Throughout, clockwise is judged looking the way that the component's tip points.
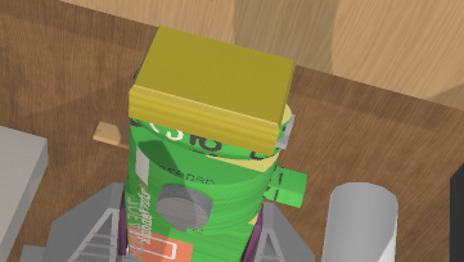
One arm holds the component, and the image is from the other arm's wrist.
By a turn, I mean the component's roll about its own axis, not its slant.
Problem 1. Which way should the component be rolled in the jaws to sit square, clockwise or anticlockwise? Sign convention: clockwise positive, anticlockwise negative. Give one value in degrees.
10
